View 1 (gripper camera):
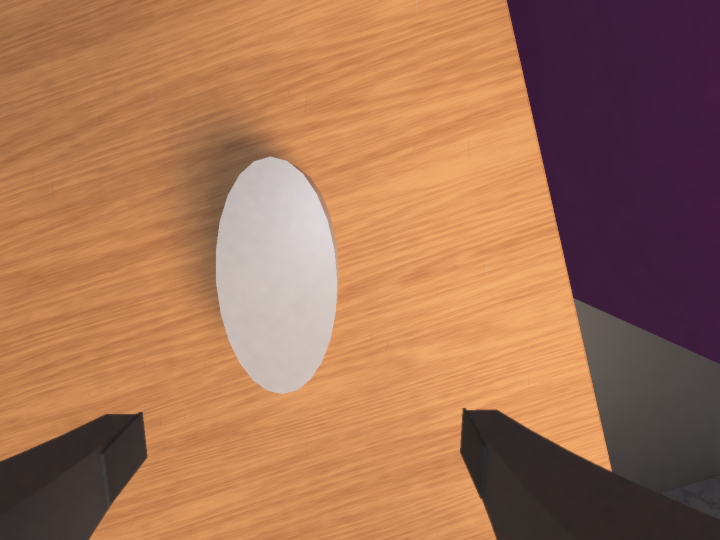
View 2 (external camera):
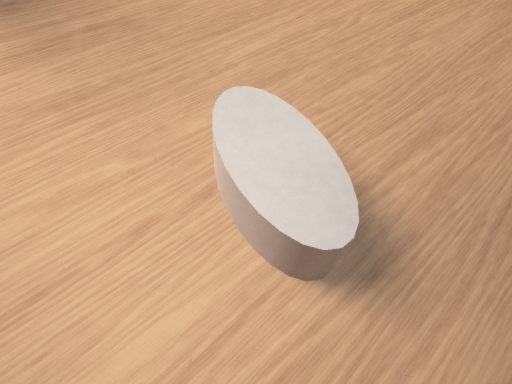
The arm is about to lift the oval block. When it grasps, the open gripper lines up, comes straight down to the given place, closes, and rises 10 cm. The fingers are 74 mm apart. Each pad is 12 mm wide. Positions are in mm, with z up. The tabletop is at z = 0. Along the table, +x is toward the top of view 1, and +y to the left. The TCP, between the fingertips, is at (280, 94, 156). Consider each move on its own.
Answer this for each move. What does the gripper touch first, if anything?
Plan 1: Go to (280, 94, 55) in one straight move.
Nothing
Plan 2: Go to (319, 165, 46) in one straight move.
Nothing
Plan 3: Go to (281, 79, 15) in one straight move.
The oval block
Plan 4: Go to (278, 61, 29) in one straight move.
The oval block
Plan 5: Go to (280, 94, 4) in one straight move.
The oval block
